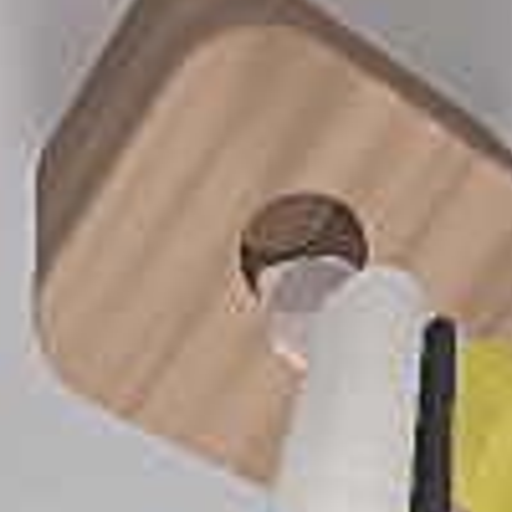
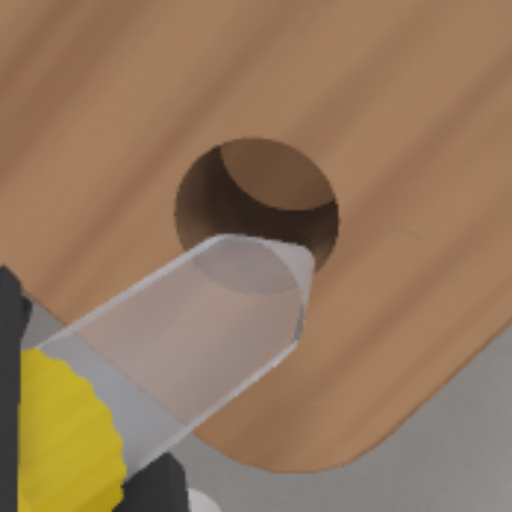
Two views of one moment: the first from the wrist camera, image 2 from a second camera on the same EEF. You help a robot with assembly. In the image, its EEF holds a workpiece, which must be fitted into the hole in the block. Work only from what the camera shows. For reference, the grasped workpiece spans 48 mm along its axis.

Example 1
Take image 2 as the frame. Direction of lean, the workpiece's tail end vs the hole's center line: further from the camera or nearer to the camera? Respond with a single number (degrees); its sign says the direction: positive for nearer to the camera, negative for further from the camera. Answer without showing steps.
-6

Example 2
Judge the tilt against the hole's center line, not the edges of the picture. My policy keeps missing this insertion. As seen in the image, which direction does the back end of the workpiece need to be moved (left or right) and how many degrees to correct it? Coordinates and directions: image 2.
Right, 18 degrees

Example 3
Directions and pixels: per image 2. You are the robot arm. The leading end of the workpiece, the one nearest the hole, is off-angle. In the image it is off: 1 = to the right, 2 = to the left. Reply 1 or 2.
1
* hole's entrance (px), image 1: [304, 254]
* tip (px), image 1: [269, 278]
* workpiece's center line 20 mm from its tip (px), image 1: [366, 342]
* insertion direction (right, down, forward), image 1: [-0.27, -0.45, 0.85]
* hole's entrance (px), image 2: [255, 218]
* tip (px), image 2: [299, 261]
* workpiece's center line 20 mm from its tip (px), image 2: [175, 348]
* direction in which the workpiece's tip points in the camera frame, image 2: [0.57, -0.39, 0.73]
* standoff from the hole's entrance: 7.5 mm
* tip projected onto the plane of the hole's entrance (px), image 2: [312, 228]
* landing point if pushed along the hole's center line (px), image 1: [259, 254]

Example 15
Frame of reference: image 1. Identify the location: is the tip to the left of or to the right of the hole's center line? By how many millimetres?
left, 4.5 mm

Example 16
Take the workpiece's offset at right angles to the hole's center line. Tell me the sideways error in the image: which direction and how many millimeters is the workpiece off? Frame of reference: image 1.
Left, 4.5 mm

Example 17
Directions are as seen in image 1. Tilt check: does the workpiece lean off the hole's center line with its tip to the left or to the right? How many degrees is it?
left, 18 deg

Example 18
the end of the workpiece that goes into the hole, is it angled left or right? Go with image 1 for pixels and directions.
left
